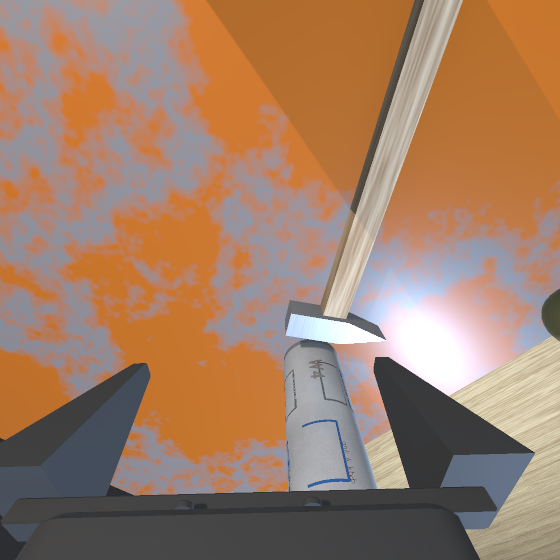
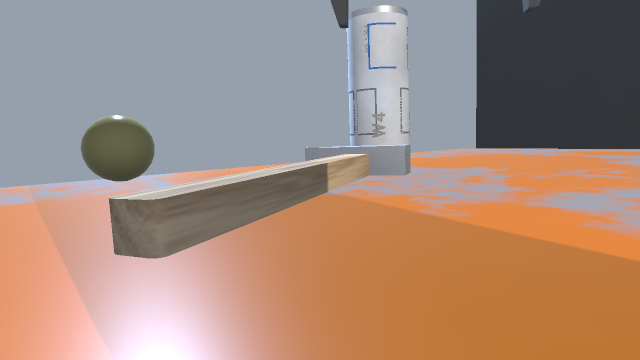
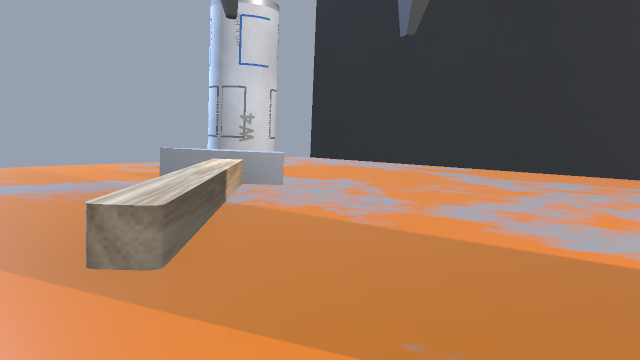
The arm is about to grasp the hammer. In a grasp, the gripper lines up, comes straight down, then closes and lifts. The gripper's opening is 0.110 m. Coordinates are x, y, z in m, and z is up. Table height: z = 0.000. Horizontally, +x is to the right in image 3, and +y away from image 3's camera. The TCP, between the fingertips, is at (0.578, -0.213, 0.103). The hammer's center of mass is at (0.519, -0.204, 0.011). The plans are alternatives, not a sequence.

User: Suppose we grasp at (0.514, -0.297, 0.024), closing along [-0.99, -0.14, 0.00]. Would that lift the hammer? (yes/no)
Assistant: no

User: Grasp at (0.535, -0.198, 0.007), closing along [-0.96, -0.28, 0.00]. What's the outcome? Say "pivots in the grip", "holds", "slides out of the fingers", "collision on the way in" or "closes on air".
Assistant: holds

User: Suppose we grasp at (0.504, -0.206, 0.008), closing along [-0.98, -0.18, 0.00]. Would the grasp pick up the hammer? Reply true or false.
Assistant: true
